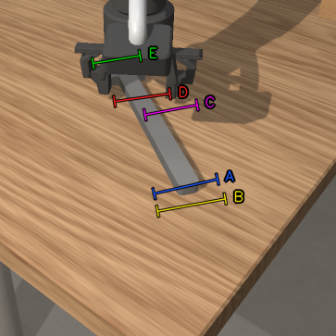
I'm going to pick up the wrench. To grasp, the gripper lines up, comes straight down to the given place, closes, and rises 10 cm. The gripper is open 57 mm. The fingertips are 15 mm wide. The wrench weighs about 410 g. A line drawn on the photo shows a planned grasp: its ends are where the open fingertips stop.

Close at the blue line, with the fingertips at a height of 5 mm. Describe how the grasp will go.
It swings in the fingers, since they grip too far from its center of mass.
